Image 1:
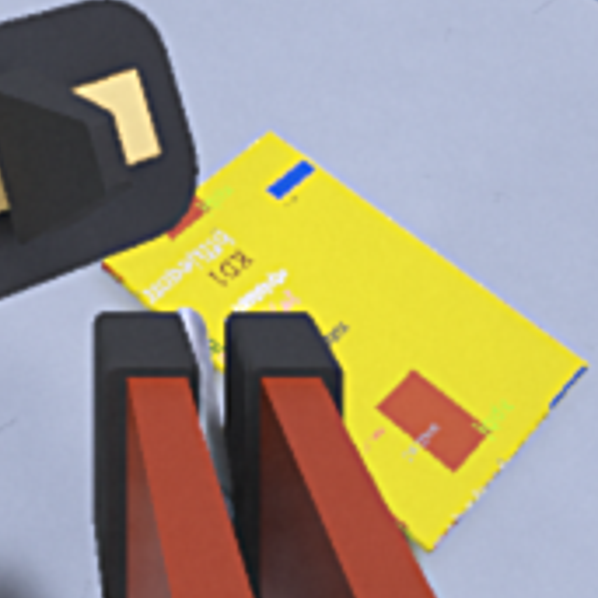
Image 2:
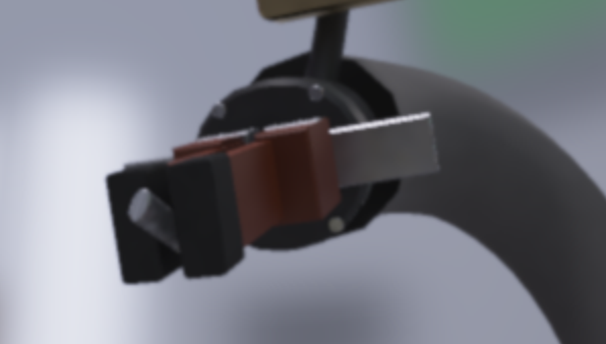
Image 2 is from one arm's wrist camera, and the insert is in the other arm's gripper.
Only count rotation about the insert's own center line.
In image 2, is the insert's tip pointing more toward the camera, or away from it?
toward

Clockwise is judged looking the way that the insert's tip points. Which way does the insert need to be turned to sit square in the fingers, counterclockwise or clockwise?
clockwise

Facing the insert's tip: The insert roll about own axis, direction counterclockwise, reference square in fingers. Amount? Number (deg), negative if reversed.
-20
